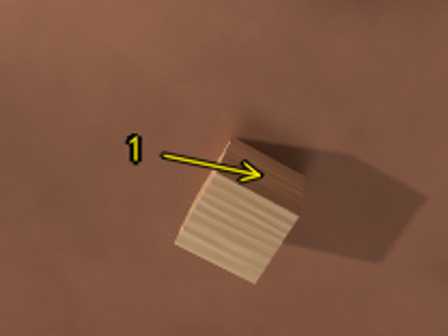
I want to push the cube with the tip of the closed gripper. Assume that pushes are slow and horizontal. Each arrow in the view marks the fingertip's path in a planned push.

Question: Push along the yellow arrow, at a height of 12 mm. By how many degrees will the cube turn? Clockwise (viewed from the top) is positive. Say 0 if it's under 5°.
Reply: 51
